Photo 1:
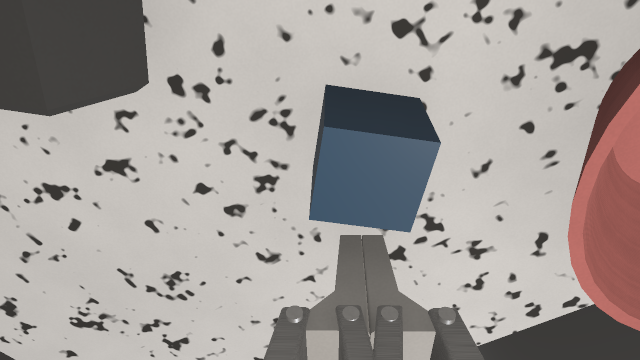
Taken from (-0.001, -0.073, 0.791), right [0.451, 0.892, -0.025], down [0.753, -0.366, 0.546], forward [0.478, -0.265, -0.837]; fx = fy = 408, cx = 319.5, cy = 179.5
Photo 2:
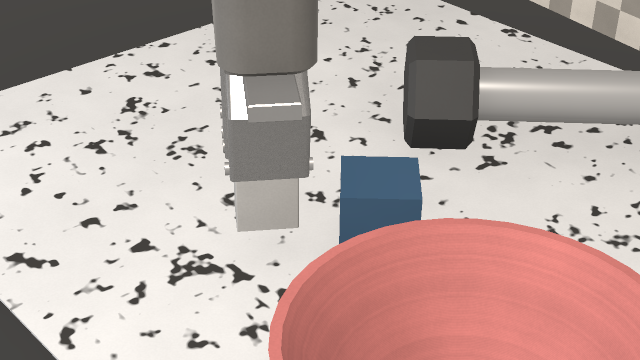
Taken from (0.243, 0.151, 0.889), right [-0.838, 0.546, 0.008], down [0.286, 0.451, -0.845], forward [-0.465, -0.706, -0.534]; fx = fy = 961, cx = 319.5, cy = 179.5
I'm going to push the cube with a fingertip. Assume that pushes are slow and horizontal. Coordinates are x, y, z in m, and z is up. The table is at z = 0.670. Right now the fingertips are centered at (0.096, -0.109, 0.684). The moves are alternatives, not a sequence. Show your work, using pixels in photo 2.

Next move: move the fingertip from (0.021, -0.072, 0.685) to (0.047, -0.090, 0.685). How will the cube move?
Center of mass: (378, 209)
Path: (482, 202) to (401, 200)
Looking along the push, its line passes 0.007 m right of the center of mass.
Pushing on the right turns it counterclockwise.
Answer: It slides, and turns counterclockwise by about 10° (seen from above).

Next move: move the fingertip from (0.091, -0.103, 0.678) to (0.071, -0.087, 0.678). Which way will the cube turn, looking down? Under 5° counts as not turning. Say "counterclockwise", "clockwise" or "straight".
Center of mass: (378, 209)
Path: (286, 234) to (354, 237)
Looking along the push, its line passes 0.010 m right of the center of mass.
Pushing on the right turns it counterclockwise.
Answer: counterclockwise

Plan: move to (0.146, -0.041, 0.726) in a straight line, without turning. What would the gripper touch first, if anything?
Path of the gripper's tip: (266, 218) to (231, 265)
Height above the table: 0.014 m to 0.056 m
Nothing is in the way.
Answer: Nothing

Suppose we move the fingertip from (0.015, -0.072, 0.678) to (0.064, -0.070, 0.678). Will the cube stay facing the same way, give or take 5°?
Center of mass: (378, 209)
Path: (494, 212) to (396, 255)
Looking along the push, its line passes 0.020 m left of the center of mass.
Pushing on the left turns it clockwise.
Answer: No

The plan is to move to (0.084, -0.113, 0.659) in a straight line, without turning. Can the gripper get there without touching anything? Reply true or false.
Path of the gripper's tip: (266, 218) to (287, 254)
Height above the table: 0.014 m to -0.011 m
After 0.016 m, a finger hits the table at (308, 237).
Answer: false
